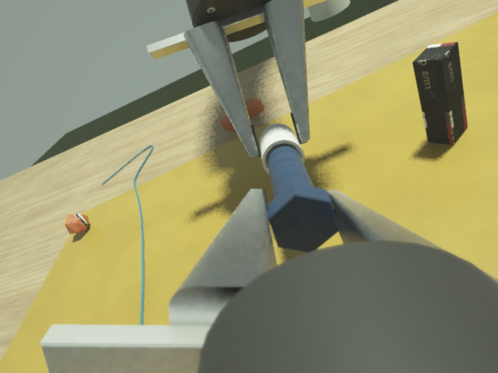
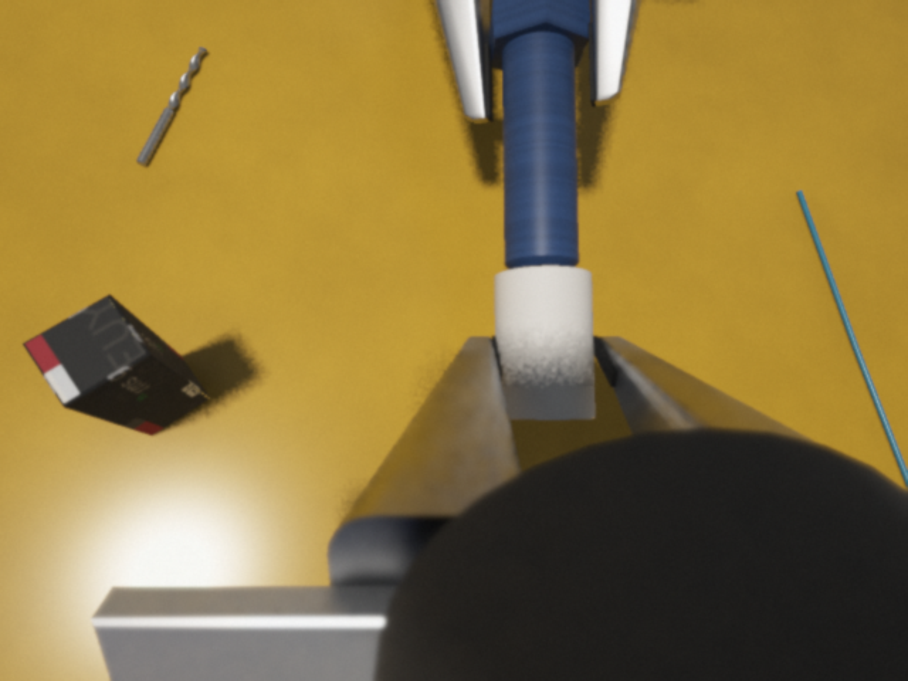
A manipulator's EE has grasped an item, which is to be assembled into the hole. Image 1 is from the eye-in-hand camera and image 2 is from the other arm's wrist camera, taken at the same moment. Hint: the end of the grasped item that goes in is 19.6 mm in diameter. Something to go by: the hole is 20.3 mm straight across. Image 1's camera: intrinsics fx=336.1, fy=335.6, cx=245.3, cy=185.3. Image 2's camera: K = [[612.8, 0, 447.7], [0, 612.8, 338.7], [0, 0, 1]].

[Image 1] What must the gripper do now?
It's lined up and straight, so guide it straight in.
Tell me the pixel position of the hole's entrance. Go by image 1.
[283, 160]
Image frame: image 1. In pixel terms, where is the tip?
[284, 161]
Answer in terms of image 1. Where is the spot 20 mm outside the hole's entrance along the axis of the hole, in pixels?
[287, 173]
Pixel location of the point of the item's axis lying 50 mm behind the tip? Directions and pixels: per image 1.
[296, 200]
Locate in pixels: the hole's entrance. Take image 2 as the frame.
[542, 276]
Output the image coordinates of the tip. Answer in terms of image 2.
[541, 271]
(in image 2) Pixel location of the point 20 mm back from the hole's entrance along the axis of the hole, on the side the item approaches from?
[541, 202]
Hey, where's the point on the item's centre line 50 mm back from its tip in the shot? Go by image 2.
[538, 89]
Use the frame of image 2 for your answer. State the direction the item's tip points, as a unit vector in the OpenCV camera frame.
[0.00, 1.00, -0.10]
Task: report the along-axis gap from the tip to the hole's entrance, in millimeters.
1 mm
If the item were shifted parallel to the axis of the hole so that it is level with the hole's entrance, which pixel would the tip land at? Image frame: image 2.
[541, 276]
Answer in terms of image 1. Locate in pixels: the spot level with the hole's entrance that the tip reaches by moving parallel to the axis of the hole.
[283, 160]
